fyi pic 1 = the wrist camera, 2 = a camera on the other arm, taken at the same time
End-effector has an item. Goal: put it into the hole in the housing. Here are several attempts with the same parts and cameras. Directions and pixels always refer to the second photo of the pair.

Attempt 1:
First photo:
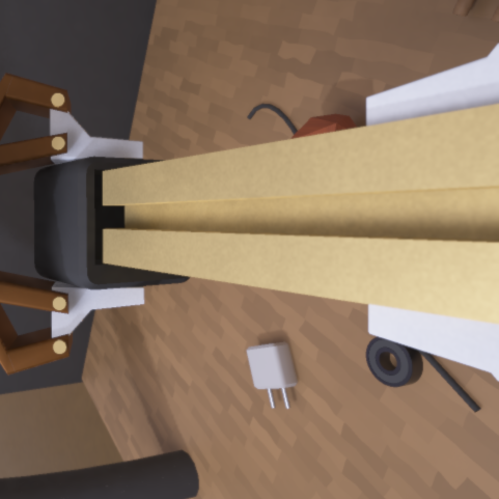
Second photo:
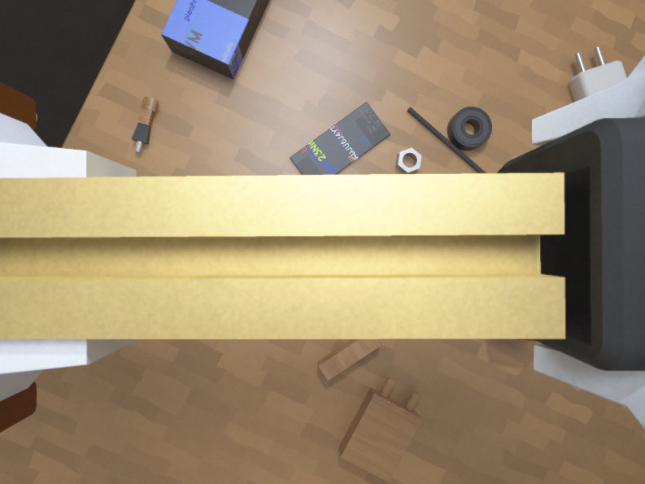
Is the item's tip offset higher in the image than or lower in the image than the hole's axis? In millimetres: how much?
0.0 mm
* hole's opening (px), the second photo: [542, 254]

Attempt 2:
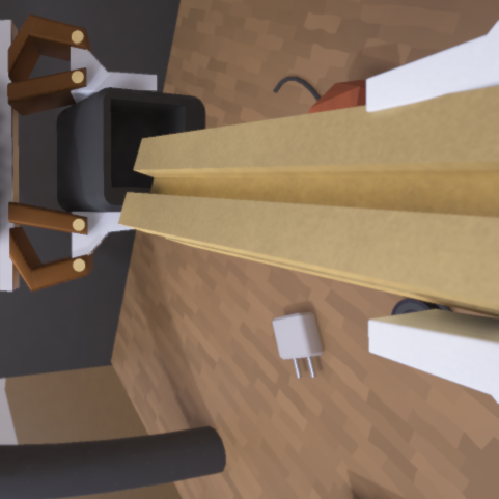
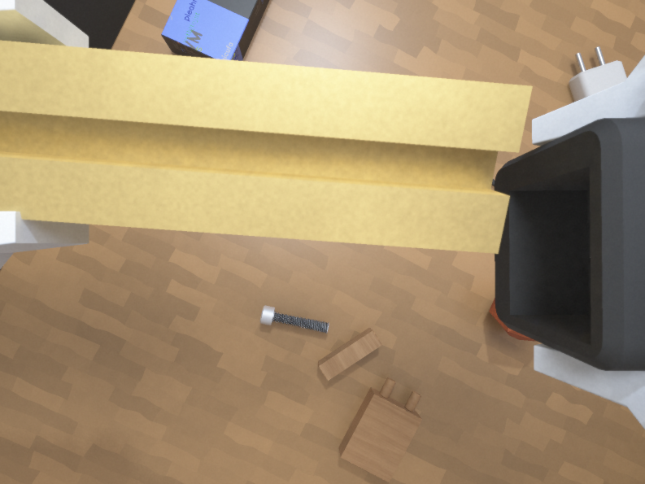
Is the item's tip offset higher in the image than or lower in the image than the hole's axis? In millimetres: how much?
18.9 mm higher
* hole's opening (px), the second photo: [542, 254]

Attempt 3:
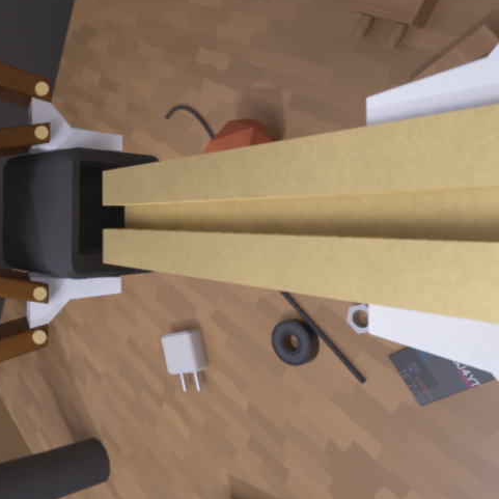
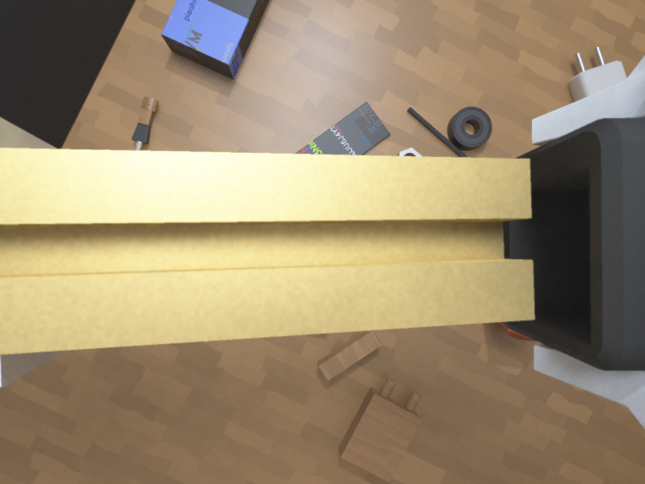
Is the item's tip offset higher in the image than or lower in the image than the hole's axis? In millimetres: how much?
2.9 mm higher
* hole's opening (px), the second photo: [542, 254]

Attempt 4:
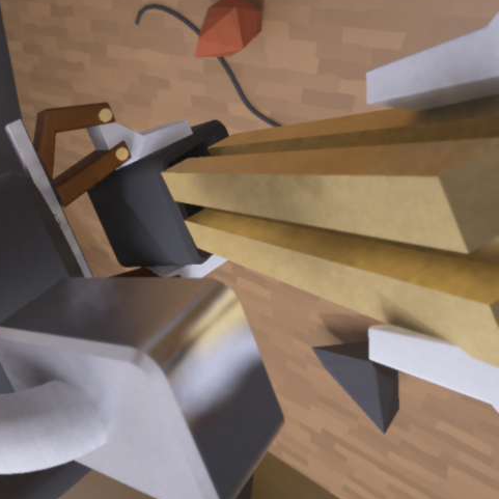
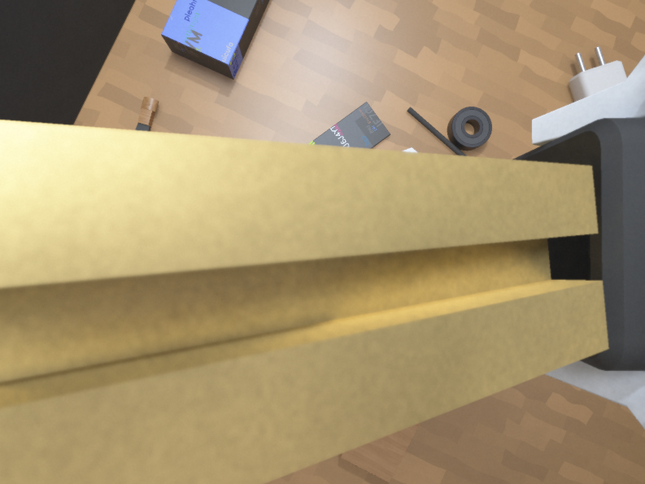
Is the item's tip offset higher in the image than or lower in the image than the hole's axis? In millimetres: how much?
1.0 mm lower
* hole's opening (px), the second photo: [542, 254]
